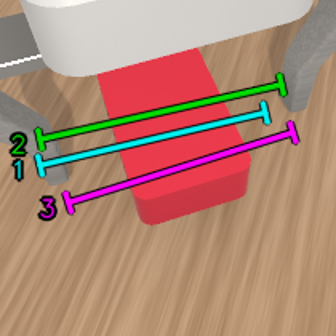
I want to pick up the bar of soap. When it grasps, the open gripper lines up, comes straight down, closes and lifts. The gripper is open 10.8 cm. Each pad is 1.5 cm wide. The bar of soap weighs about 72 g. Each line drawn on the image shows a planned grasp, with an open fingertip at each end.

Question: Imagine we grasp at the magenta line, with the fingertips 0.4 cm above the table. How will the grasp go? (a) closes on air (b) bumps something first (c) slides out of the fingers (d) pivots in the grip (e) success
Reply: e
